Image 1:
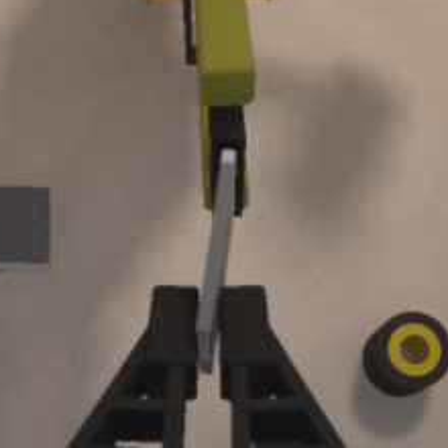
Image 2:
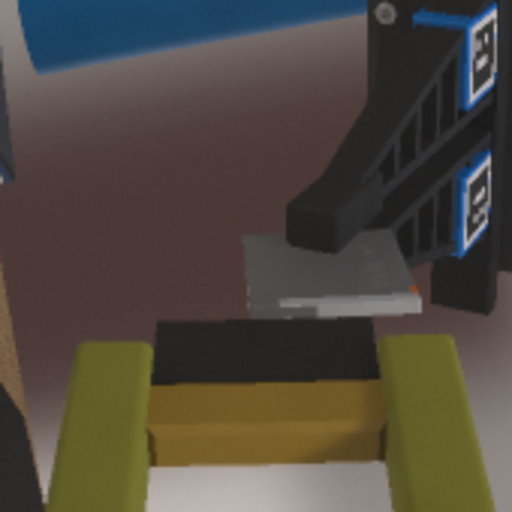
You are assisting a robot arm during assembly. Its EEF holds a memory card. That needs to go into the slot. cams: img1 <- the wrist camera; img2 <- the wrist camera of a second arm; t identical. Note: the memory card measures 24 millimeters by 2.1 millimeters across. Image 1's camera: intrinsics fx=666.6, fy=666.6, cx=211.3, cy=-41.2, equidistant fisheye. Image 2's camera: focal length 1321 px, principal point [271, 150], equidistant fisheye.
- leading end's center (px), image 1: [228, 186]
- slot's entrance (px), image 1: [227, 181]
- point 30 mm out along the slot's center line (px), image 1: [238, 321]
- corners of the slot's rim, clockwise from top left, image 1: [217, 143], [239, 142], [236, 213], [217, 214]
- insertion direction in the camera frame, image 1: [-0.05, -0.61, 0.79]
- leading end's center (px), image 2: [336, 310]
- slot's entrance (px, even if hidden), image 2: [264, 339]
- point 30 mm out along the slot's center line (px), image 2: [262, 233]
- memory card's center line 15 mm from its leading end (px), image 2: [326, 273]
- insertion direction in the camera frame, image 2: [0.02, 0.42, -0.91]
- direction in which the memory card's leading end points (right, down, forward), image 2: [0.05, 0.25, -0.97]
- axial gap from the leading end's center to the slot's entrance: 8 mm
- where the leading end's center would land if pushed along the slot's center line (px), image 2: [339, 340]
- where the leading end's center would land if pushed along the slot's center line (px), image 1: [226, 152]
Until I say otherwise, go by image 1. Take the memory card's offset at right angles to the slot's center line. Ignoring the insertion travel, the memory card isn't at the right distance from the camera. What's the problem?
It's too close to the camera.
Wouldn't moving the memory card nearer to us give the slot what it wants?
No
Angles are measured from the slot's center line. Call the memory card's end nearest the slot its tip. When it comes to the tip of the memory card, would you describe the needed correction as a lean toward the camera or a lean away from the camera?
Away
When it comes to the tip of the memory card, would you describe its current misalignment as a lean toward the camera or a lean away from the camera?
Toward
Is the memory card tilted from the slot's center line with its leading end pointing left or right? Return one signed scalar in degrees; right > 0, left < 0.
+10.2
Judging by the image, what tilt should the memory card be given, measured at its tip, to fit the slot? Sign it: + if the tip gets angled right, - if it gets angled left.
-10.2°
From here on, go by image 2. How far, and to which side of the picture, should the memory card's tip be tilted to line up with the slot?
2.6° to the left
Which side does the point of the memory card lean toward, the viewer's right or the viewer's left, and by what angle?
The viewer's right, 2.6°
